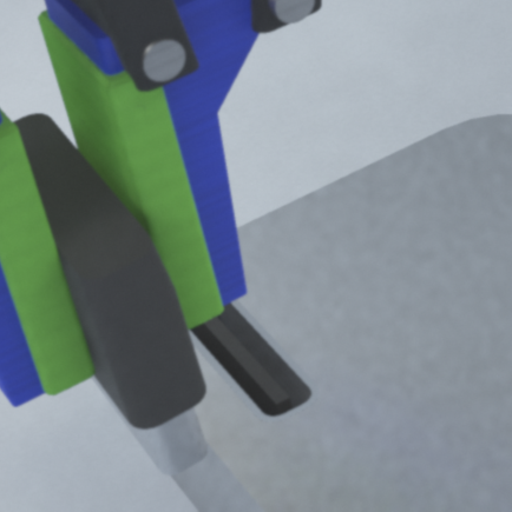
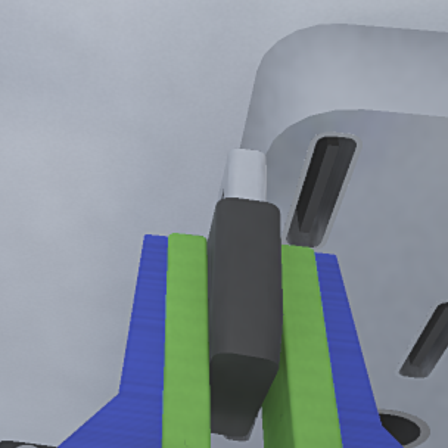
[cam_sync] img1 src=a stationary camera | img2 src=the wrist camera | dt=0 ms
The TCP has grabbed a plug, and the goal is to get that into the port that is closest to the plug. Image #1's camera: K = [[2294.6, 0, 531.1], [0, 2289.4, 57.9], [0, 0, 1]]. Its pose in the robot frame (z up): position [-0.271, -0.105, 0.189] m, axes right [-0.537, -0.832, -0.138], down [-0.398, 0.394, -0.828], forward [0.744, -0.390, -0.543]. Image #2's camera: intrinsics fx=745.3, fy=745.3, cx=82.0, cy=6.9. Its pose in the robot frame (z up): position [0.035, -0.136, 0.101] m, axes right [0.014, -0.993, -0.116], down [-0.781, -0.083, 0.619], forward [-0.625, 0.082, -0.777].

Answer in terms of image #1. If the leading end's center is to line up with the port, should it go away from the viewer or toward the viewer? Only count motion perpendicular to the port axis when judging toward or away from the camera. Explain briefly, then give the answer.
Image #1: leading end at (134, 393), port at (236, 345)
Image #2: leading end at (235, 199), port at (318, 195)
Let g be the gap along the axis, d the offset away from image #1's camera, and s the offset to the right in image #1
s ≈ -12.7 mm
In image #1 it looks -2.0 mm out along the axis: 0.79 g + 0.62 d + 0.02 s = -2.0
In image #2 it looks -0.5 mm out along the axis: 0.79 g - 0.51 d + 0.33 s = -0.5
Solving: g = 1.6 mm, d = -4.8 mm
=> away
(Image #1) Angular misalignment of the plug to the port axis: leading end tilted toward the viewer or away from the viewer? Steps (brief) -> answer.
If it were straight, the plug would be seen about 51° from end-on
It's seen about 46° from end-on
Its rear end leans 51 - 46 = 5° toward the viewer, so its leading end points away from the viewer
=> away
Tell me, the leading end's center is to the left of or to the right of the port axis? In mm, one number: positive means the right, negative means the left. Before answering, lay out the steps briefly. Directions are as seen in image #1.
Leading end at (134, 393), port at (236, 345)
Gap along the axis ≈ 1.5 mm
Pushed straight in, it lands at (137, 403)
Its miss has a component of 111.9 px to the left
Scale that way ≈ 8.78 px/mm
Offset = 111.9 / 8.78 = 12.7 mm
=> -12.7
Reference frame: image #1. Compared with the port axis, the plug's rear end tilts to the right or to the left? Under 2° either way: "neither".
neither
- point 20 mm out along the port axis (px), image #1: (200, 210)
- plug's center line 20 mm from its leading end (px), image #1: (90, 269)
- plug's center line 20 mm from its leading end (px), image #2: (233, 316)
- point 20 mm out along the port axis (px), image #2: (336, 308)
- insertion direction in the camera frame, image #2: [0.12, -0.62, 0.78]
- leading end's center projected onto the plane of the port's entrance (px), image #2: (235, 191)
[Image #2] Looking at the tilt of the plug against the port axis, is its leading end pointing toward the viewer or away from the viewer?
toward
